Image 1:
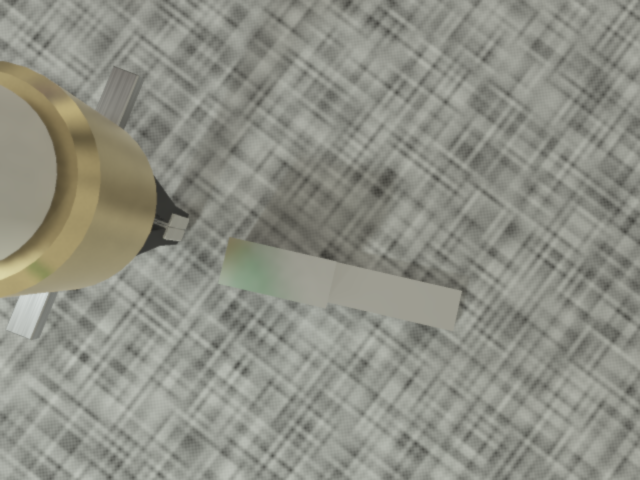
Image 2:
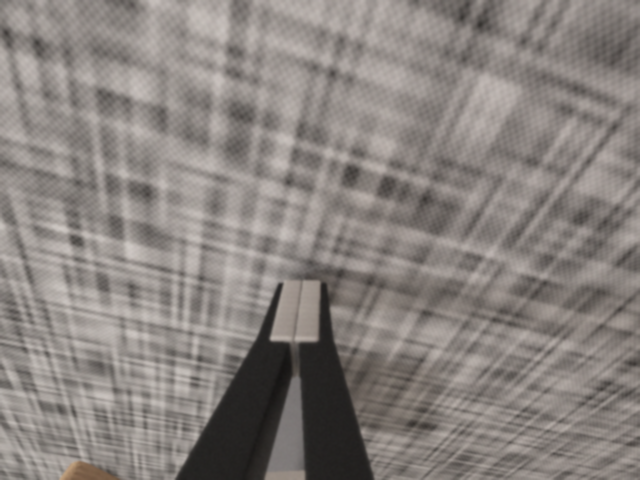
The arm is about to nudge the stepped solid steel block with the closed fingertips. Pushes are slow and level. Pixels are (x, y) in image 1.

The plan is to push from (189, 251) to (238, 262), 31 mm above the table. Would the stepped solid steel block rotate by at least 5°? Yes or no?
No
